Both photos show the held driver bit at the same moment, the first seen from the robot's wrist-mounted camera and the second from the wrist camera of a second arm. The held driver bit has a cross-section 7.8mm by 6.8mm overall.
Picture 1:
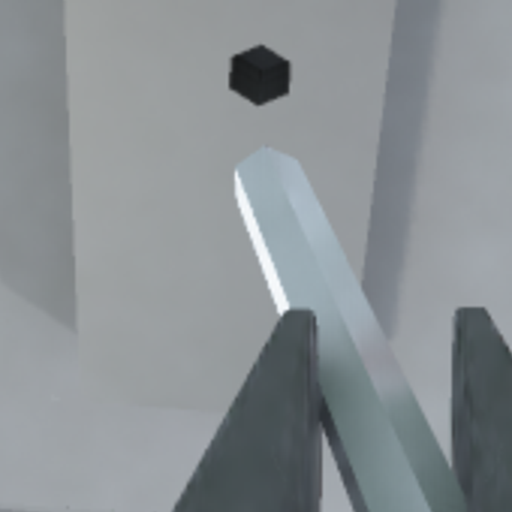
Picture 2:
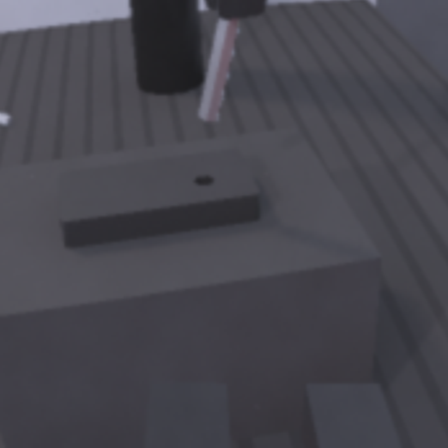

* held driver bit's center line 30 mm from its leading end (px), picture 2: (223, 46)
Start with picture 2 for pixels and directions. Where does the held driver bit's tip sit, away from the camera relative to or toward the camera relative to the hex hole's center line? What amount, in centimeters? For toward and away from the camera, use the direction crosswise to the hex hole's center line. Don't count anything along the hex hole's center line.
toward, 0.2 cm
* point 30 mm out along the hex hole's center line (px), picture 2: (199, 109)
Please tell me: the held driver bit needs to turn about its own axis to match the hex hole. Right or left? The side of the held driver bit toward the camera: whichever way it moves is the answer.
left
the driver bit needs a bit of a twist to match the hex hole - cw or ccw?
cw
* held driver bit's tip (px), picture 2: (208, 116)
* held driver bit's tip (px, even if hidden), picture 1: (266, 178)
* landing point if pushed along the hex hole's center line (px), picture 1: (278, 56)
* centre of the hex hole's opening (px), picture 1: (259, 75)
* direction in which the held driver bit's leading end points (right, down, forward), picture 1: [-0.23, -0.49, 0.84]
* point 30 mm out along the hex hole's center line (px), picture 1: (243, 211)
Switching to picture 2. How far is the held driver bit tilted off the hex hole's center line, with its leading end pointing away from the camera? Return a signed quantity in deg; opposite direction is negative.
10
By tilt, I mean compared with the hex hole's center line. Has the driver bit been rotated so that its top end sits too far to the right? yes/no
yes
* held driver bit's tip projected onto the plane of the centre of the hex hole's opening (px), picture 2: (212, 182)
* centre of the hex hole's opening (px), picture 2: (204, 180)
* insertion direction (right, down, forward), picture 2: [0.07, 0.86, 0.51]
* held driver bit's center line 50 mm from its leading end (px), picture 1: (367, 412)
